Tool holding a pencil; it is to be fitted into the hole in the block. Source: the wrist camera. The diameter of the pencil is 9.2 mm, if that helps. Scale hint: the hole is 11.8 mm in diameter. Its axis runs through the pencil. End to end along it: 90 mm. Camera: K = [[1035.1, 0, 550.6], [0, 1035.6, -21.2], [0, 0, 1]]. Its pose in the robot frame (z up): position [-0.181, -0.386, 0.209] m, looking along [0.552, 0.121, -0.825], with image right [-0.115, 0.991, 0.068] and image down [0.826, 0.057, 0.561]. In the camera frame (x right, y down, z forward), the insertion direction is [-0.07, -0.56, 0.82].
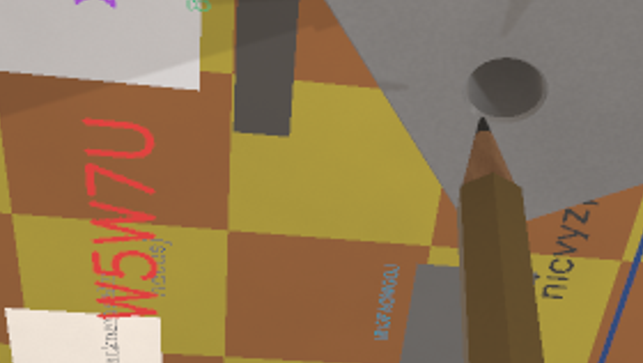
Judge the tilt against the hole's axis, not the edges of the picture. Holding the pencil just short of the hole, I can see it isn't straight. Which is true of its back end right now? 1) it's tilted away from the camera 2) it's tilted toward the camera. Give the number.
2
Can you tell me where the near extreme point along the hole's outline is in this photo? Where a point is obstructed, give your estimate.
[504, 60]
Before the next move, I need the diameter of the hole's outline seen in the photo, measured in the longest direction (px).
78
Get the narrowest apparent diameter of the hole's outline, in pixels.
59
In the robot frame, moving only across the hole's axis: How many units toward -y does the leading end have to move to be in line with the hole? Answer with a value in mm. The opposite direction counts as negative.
-3.6
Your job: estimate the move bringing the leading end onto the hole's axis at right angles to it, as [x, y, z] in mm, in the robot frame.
[1.1, 3.6, 0.0]
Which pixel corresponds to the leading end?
[482, 120]
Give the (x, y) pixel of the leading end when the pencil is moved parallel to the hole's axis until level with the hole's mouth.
[481, 84]
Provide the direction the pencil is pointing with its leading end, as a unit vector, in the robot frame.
[0.09, -0.03, -1.00]
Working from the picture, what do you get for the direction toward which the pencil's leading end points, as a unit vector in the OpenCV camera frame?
[-0.11, -0.48, 0.87]
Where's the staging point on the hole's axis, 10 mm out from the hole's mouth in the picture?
[507, 136]
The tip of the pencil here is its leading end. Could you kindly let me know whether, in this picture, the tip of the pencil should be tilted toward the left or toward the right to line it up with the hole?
The tip should be tilted toward the right.
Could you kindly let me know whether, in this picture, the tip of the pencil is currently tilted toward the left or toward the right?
The tip is tilted toward the left.
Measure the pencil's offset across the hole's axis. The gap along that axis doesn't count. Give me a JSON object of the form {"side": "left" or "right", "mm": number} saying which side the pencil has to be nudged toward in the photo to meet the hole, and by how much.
{"side": "right", "mm": 3.5}
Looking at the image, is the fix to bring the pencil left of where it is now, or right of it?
The fix is to bring it right.
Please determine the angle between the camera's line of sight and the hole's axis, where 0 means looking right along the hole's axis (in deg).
40.3
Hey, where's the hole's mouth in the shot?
[505, 90]
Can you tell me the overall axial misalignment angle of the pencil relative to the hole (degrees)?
5.6
